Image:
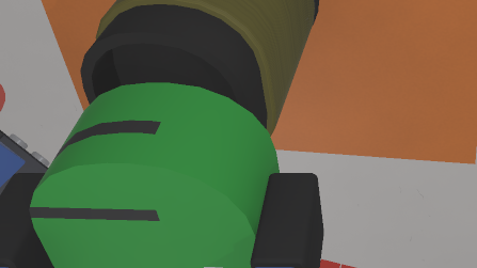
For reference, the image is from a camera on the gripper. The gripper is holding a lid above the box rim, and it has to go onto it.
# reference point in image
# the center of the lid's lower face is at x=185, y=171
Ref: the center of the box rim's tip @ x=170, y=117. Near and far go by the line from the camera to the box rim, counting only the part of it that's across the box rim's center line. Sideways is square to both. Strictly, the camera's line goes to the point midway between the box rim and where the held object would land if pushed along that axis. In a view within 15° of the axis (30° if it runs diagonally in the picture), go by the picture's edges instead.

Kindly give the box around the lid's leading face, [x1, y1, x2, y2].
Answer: [80, 81, 283, 244]

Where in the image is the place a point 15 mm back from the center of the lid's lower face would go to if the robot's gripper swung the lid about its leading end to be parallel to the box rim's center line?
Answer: x=153, y=239

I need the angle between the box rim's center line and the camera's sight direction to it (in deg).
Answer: 50°

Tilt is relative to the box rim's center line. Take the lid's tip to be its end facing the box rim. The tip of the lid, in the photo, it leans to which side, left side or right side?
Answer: left

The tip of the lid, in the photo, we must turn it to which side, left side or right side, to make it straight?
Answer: right

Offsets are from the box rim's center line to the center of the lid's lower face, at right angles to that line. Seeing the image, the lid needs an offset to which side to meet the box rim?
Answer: The left

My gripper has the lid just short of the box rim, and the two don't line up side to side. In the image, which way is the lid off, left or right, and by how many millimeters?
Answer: Right, 7.2 mm

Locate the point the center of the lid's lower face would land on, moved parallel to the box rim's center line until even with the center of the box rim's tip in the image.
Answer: x=200, y=140

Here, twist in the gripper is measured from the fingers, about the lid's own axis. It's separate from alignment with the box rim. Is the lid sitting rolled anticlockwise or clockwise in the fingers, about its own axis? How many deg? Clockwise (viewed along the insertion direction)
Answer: 0°

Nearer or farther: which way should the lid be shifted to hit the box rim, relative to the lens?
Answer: Nearer

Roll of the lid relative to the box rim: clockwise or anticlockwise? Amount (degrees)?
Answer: 0°

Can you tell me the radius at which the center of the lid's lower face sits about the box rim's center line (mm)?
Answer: 7.7 mm
